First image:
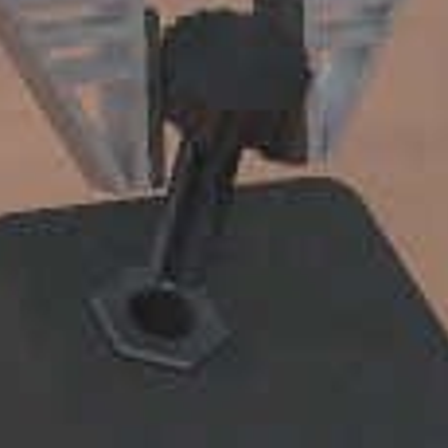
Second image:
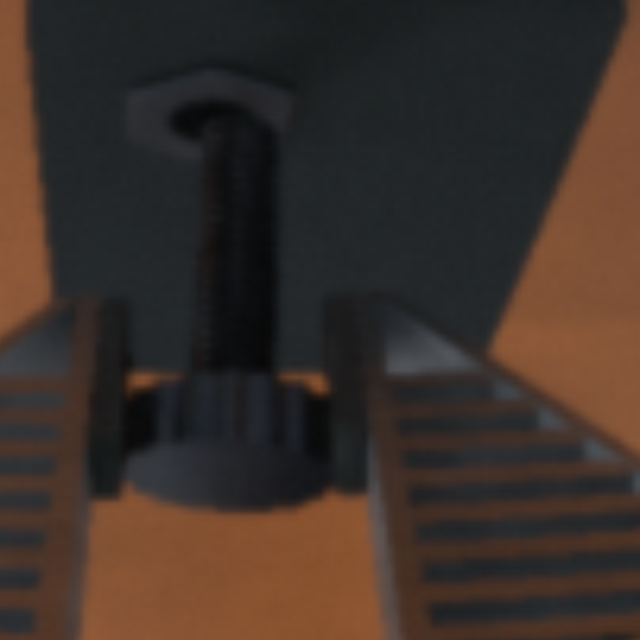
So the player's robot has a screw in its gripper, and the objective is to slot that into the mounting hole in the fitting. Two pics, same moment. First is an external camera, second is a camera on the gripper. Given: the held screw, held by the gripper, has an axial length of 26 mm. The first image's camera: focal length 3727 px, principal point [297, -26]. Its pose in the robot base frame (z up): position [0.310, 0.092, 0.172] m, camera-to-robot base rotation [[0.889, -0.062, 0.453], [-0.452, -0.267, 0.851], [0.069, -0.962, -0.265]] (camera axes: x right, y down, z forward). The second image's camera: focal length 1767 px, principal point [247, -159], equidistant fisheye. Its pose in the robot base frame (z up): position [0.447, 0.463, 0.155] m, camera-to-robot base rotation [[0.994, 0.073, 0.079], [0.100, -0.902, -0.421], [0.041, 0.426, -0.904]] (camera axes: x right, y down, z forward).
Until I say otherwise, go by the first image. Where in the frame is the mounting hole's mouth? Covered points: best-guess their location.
[162, 313]
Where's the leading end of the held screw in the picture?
[176, 270]
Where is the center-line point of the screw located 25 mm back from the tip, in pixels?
[232, 72]
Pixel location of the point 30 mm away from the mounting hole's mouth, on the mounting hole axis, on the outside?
[248, 76]
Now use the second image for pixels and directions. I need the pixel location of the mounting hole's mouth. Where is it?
[212, 122]
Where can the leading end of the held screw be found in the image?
[242, 133]
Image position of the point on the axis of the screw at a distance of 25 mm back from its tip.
[229, 458]
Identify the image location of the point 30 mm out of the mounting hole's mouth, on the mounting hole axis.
[217, 508]
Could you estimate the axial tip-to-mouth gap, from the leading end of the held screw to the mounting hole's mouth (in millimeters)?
3 mm
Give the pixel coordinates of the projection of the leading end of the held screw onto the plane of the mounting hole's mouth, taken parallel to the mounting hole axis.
[242, 103]
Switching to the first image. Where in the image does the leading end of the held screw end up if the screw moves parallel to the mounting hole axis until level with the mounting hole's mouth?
[169, 290]
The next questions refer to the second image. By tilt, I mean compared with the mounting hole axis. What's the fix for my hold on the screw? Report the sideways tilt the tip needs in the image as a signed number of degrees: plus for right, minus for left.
-3°
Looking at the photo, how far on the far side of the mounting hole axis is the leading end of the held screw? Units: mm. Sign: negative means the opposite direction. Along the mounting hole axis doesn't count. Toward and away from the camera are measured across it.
-3
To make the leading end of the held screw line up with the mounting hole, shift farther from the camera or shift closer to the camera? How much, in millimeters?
Farther, 3 mm
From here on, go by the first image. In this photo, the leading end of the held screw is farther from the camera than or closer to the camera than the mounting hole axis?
Farther
